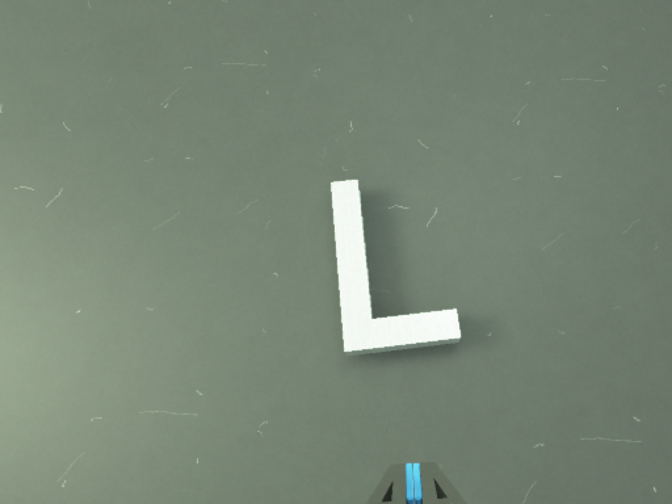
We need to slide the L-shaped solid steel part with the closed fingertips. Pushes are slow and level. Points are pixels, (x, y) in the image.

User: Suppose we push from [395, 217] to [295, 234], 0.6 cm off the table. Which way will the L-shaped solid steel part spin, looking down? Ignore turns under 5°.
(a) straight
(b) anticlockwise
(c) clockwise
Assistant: b

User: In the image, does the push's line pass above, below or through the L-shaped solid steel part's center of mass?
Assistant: Above it

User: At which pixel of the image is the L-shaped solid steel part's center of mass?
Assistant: [371, 284]
